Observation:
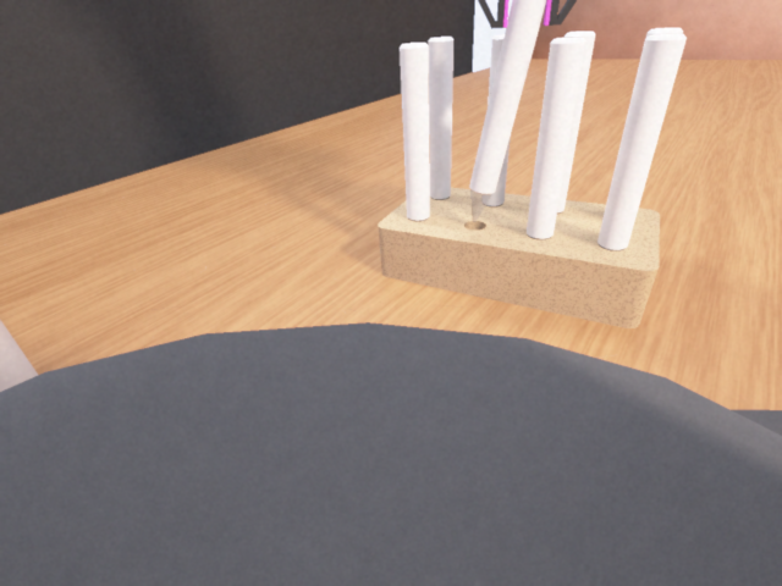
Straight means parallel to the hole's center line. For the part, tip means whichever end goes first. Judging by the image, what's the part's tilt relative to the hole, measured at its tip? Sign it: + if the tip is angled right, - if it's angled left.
-10.1°
